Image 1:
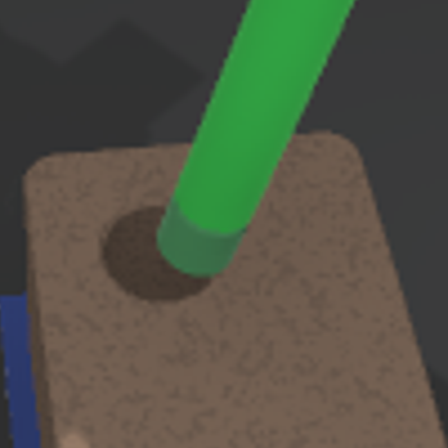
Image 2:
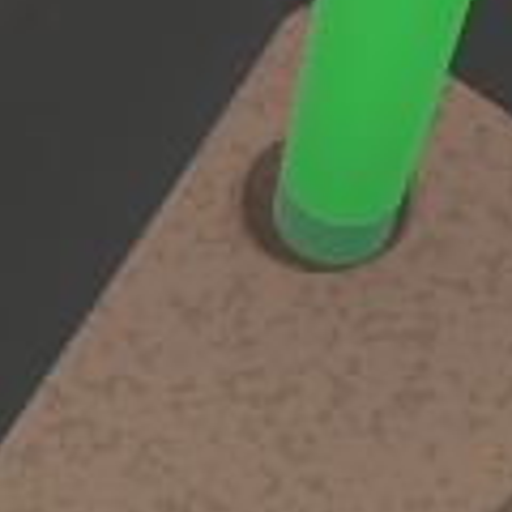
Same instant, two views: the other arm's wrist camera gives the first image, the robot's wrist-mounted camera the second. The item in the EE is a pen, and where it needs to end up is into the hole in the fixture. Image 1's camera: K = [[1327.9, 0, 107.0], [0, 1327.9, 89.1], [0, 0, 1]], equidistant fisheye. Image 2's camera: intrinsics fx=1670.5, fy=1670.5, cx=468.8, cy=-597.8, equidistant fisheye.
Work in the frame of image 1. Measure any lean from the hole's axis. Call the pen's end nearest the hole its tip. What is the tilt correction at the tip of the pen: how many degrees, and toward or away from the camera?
6° away from the camera

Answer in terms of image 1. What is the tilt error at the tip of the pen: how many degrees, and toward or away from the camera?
6° toward the camera

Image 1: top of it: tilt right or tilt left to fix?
left

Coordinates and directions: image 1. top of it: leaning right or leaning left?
right

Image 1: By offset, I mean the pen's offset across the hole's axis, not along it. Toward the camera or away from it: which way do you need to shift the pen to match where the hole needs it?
Away

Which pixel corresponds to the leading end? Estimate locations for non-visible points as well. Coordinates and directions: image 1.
(193, 248)

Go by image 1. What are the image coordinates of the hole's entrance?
(160, 248)

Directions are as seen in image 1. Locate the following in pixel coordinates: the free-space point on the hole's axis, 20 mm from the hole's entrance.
(172, 155)

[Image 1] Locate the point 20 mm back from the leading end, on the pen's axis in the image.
(238, 145)

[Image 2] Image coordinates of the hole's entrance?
(324, 192)

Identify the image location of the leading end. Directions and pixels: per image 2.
(332, 216)

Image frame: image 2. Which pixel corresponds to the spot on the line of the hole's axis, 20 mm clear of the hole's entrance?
(306, 64)

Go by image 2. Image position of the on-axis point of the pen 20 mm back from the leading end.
(361, 108)

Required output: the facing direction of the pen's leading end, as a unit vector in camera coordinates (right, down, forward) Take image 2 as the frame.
[-0.18, 0.79, 0.59]

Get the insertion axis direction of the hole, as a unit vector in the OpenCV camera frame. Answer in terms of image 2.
[0.01, 0.85, 0.53]

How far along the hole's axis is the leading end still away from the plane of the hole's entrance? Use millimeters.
3.2 mm

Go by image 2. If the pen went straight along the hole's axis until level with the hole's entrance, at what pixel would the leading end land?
(334, 233)

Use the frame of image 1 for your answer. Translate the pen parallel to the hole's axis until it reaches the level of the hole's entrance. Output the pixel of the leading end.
(191, 262)
